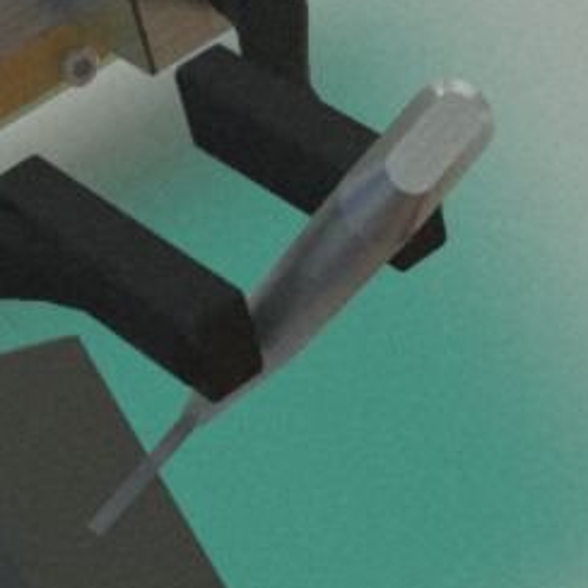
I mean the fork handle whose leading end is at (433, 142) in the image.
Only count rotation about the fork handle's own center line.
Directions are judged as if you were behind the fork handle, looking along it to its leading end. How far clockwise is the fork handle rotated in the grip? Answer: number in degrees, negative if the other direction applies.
14
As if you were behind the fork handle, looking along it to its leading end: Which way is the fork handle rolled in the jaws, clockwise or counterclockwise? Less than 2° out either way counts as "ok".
Clockwise
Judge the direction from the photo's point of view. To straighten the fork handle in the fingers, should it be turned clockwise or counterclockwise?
Clockwise
